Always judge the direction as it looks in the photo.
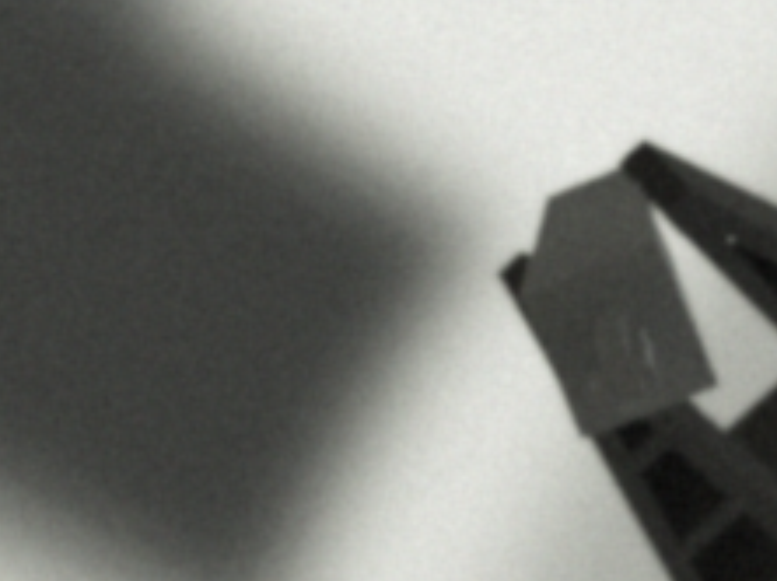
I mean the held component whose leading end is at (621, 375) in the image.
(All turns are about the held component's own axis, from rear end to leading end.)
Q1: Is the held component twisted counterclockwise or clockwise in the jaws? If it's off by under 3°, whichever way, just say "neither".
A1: Clockwise
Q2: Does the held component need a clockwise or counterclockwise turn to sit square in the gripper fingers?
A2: Counterclockwise
